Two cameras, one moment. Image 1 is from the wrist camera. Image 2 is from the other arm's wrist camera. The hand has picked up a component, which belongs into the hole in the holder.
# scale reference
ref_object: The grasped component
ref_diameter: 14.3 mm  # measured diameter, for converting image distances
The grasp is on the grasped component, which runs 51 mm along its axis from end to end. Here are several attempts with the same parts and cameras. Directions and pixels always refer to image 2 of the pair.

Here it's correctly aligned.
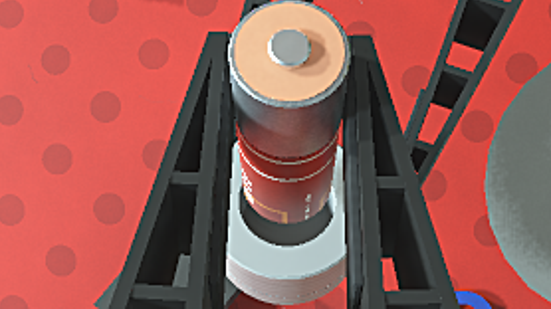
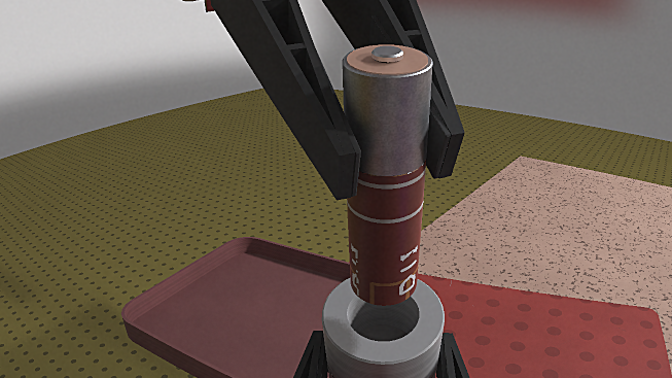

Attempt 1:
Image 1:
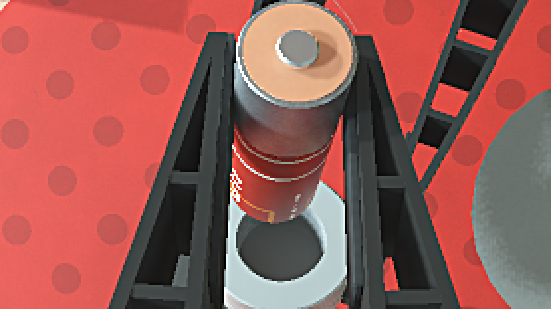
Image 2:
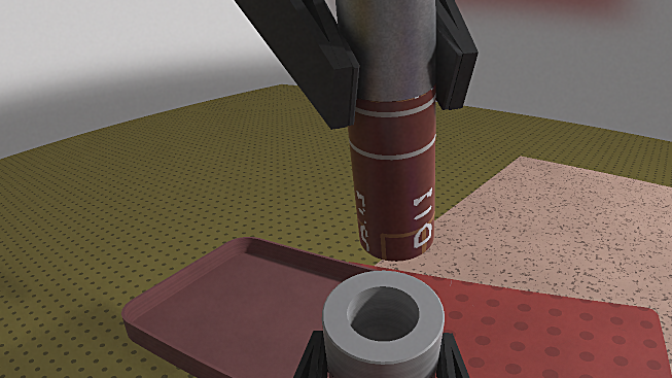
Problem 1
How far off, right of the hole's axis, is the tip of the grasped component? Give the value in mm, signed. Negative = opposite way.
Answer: 2.4
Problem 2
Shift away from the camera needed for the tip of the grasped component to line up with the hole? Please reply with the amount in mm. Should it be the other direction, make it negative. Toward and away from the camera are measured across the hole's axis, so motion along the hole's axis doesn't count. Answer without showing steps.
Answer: 2.4
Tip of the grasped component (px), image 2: [396, 236]
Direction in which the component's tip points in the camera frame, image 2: [0.05, 0.79, 0.62]

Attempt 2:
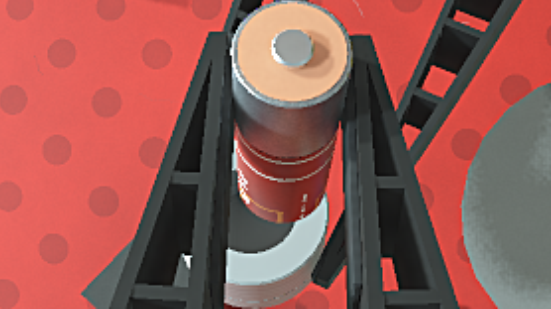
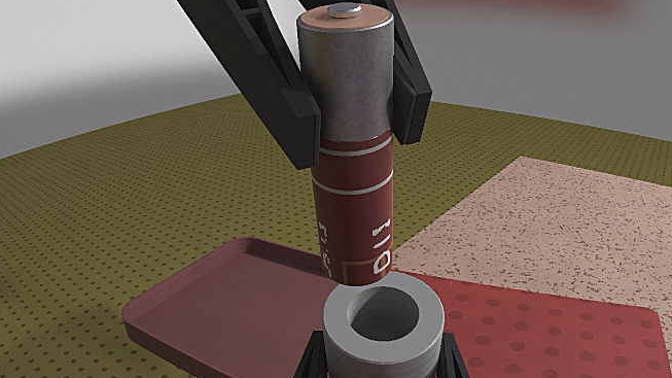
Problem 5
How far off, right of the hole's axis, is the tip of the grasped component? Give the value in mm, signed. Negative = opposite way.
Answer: -5.4
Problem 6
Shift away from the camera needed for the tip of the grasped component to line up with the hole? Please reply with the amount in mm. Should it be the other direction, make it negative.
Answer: 1.9
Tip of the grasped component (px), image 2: [357, 261]
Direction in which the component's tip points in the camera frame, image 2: [0.01, 0.79, 0.61]

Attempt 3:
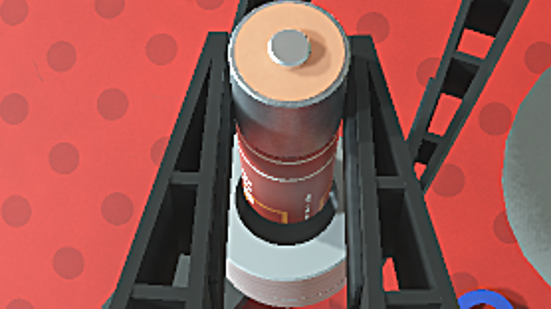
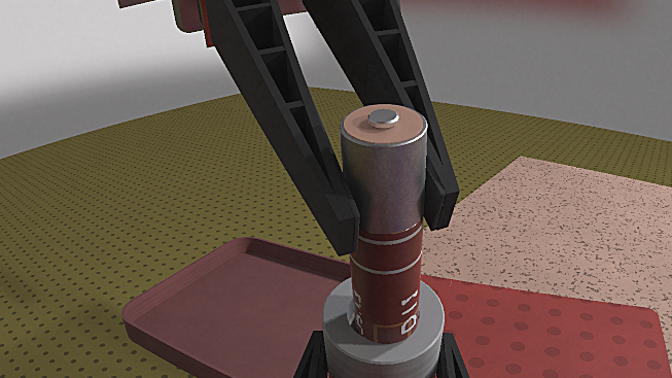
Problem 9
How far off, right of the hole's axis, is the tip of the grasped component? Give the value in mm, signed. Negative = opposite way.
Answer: 0.8
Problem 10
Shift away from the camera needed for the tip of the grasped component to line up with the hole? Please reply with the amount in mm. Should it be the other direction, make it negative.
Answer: 2.3
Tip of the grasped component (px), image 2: [386, 319]
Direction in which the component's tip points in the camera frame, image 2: [0.01, 0.79, 0.61]

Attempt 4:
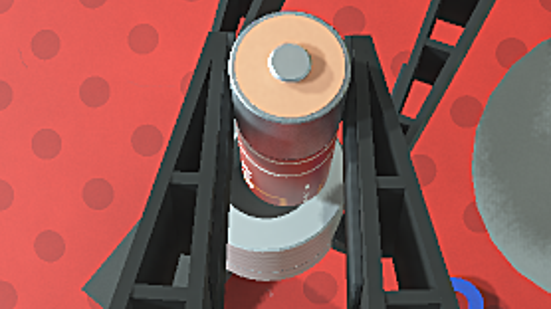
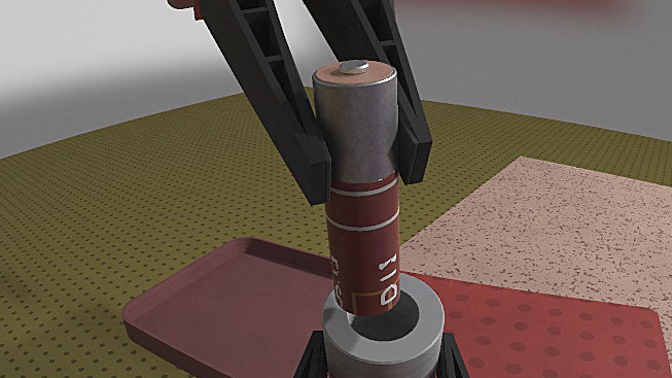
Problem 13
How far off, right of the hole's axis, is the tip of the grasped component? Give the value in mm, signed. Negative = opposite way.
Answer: -3.5
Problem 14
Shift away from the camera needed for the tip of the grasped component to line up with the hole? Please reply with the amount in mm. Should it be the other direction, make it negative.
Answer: 0.4
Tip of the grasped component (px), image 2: [367, 294]
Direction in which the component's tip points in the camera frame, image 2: [0.03, 0.85, 0.53]
